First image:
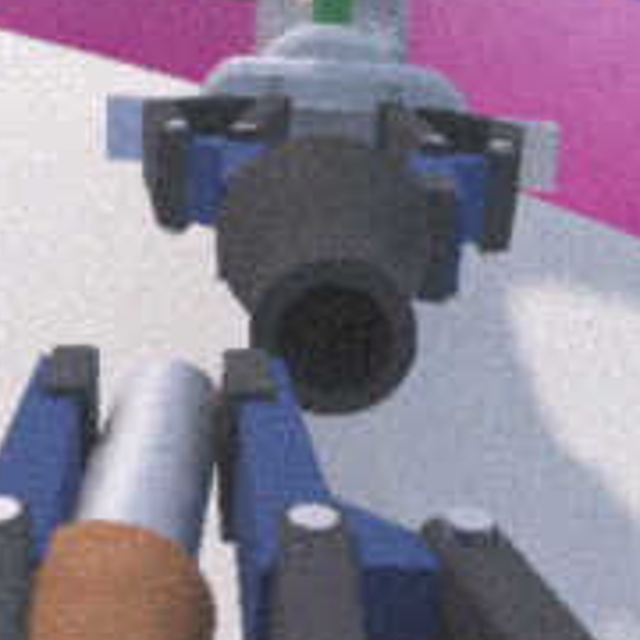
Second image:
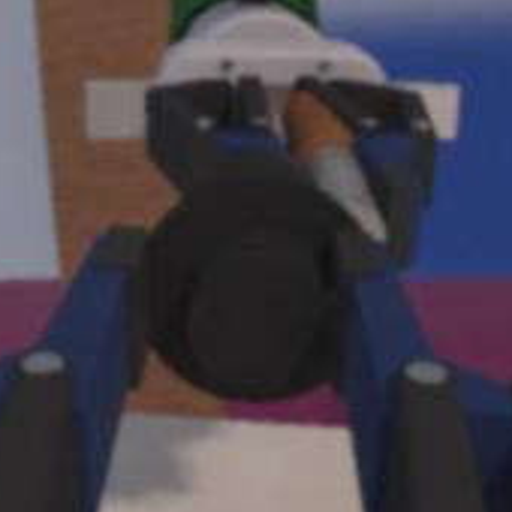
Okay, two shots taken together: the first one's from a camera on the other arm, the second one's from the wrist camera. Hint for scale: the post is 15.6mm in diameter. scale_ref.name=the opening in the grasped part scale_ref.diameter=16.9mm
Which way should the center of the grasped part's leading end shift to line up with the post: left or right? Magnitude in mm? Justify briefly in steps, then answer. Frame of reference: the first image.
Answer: Leading end at (333, 339), post at (169, 410)
Gap along the axis ≈ 7.3 mm
Pushed straight on, it lands at (334, 357)
Its miss has a component of 157.4 px right
Scale that way ≈ 7.24 px/mm
Offset = 157.4 / 7.24 = 21.7 mm
Answer: 21.7 mm left

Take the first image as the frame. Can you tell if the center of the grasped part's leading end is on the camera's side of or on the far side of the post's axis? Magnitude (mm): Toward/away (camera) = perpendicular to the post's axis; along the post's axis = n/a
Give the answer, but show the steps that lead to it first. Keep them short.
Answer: The first image: leading end at (333, 339), post at (169, 410)
The second image: leading end at (250, 204), post at (350, 237)
Let g be the gap along the axis, d the offset away from the first image's camera, and s the offset to the right in the first image
s ≈ 21.8 mm
In the first image it looks 16.1 mm out along the axis: 0.41 g - 0.9 d + 0.15 s = 16.1
In the second image it looks -12.6 mm out along the axis: 0.36 g + 0.9 d - 0.25 s = -12.6
Solving: g = 7.4 mm, d = -10.9 mm
Answer: 10.9 mm to the camera's side

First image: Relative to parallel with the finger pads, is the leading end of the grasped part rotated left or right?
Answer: Right

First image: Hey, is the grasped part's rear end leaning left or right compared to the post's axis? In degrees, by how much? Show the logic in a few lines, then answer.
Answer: Leading end at (333, 339)
50 mm back along its center line: (323, 241)
If it were straight, that would be at (327, 247)
The difference has a component of 5.4 px left
At about 5.44 px/mm, that's 5.4 / 5.44 = 1.0 mm
Its rear end leans asin(1.0 / 50) = 1° that way, so its leading end points right
Answer: 1 degree left

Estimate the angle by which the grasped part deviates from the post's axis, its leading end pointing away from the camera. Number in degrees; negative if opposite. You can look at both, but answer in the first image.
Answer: 1
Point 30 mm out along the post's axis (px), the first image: (190, 338)
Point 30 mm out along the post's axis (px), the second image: (366, 290)
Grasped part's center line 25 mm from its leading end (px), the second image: (253, 243)
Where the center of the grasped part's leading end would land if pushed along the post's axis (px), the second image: (250, 194)
